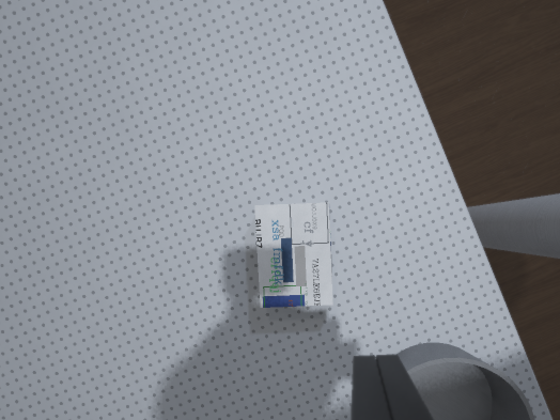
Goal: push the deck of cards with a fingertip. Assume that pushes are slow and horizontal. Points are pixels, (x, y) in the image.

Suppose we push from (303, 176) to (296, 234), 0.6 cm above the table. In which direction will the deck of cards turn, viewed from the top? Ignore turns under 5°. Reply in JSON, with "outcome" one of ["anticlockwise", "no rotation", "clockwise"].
{"outcome": "no rotation"}

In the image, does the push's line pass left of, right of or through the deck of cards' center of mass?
Through it

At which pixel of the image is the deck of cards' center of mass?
(295, 254)
